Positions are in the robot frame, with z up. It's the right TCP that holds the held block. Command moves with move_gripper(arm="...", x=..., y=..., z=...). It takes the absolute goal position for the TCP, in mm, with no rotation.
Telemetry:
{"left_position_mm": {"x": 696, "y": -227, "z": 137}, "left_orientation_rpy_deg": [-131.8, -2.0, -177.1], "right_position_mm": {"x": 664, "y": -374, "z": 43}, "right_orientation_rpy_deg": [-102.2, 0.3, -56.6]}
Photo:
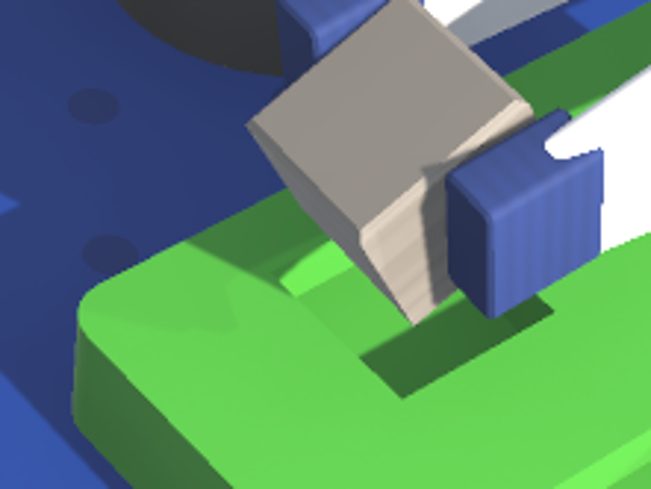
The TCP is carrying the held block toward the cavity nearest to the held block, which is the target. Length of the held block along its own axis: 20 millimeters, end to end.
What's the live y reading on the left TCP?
-227

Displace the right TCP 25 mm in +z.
move_gripper(arm="right", x=664, y=-374, z=68)

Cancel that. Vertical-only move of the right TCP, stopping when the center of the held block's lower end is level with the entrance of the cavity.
move_gripper(arm="right", x=664, y=-374, z=29)
